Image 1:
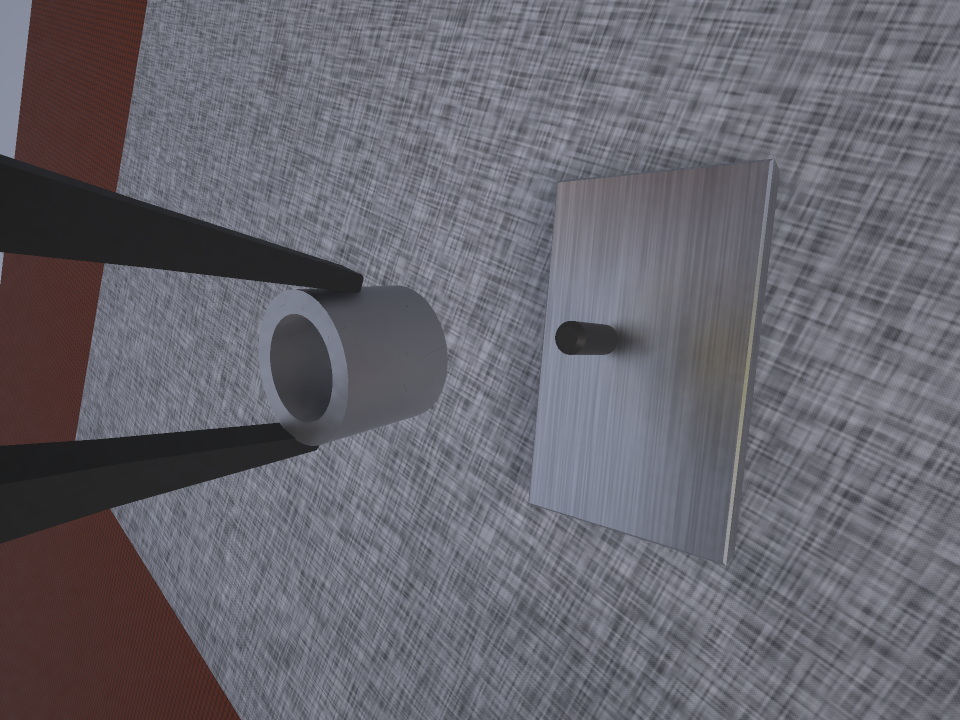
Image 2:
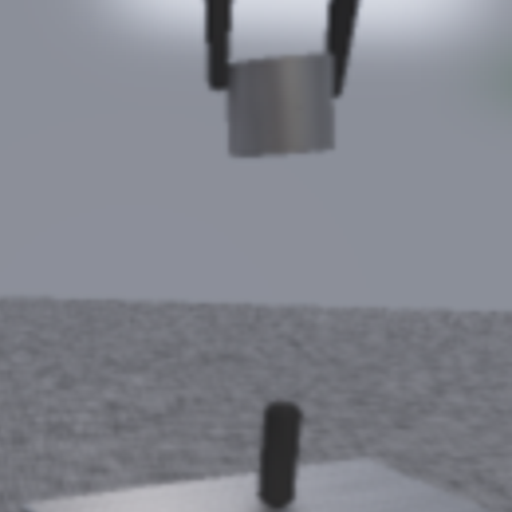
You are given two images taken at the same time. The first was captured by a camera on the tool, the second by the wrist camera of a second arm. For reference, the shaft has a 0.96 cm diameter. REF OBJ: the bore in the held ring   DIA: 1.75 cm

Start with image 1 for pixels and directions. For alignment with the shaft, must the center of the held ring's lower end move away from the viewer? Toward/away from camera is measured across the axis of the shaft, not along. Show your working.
Image 1: leading end at (400, 351), shaft at (567, 337)
Image 2: leading end at (281, 153), shaft at (284, 403)
Let g be the gap along the axis, d the offset away from image 1's camera, and s the offset downward in image 1
s ≈ 4.3 mm
In image 1 it looks 31.1 mm out along the axis: 0.45 g + 0.89 d - 0.03 s = 31.1
In image 2 it looks 59.6 mm out along the axis: 0.97 g + 0.17 d - 0.16 s = 59.6
Solving: g = 61.4 mm, d = 4.0 mm
Answer: no

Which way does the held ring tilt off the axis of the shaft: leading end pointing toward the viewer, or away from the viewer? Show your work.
If it were straight, the held ring would be seen about 45° from end-on
It's seen about 49° from end-on
Its rear end leans 49 - 45 = 4° away from the viewer, so its leading end points toward the viewer
Answer: toward

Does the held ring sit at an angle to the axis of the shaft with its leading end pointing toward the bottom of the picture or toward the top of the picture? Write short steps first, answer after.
Leading end at (400, 351)
20 mm back along its center line: (307, 367)
If it were straight, that would be at (310, 351)
The difference has a component of 16.5 px toward the bottom of the picture
At about 6.25 px/mm, that's 16.5 / 6.25 = 2.6 mm
Its rear end leans asin(2.6 / 20) = 7° that way, so its leading end points toward the top of the picture
Answer: up

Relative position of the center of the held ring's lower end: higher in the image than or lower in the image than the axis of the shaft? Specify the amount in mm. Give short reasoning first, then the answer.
Leading end at (400, 351), shaft at (567, 337)
Gap along the axis ≈ 61.3 mm
Pushed straight on, it lands at (554, 352)
Its miss has a component of 15.3 px toward the bottom of the picture
Scale that way ≈ 3.56 px/mm
Offset = 15.3 / 3.56 = 4.3 mm
Answer: lower, 4.3 mm
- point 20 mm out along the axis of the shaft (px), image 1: (530, 335)
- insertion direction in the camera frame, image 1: [0.59, -0.01, 0.81]
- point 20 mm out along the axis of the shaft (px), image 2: (291, 325)
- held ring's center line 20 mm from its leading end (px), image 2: (277, 66)
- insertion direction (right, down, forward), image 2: [-0.05, 0.98, 0.21]
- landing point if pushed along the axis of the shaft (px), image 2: (260, 401)
